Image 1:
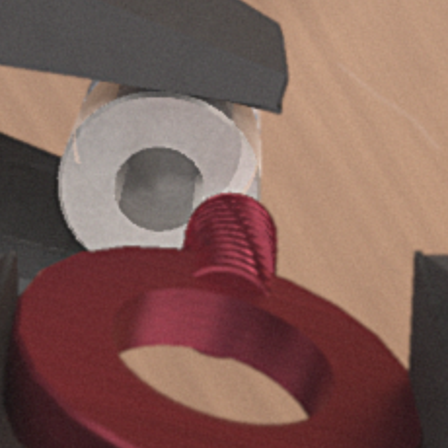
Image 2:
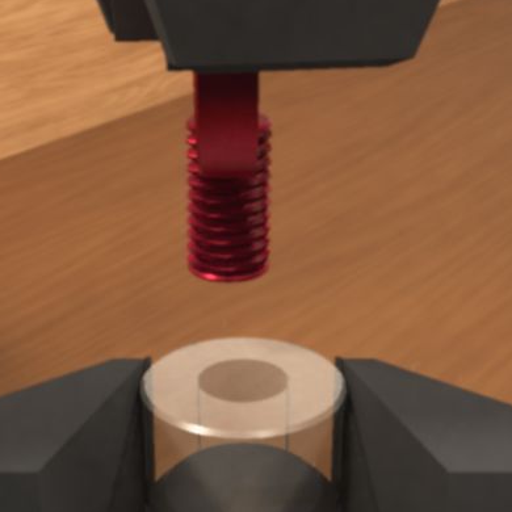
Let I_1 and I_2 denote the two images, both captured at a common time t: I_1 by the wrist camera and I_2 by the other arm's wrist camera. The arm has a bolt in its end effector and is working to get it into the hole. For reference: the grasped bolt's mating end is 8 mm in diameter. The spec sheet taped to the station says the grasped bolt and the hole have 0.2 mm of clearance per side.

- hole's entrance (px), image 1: [159, 189]
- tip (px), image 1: [231, 233]
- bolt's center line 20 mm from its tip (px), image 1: [217, 353]
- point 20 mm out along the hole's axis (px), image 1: [141, 292]
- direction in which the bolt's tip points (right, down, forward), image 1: [0.05, -0.29, 0.96]
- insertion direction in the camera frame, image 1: [0.02, -0.29, 0.96]
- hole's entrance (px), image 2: [243, 379]
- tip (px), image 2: [228, 268]
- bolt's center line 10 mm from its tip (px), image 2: [228, 166]
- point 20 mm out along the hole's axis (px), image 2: [243, 164]
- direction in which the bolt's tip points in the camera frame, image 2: [-0.01, 0.94, 0.34]
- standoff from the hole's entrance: 8.3 mm
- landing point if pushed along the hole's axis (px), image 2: [228, 347]
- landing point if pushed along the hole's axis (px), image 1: [233, 194]

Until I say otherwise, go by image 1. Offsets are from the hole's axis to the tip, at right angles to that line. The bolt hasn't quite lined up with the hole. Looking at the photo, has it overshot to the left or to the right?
It has overshot to the right.

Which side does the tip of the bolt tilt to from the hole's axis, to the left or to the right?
right
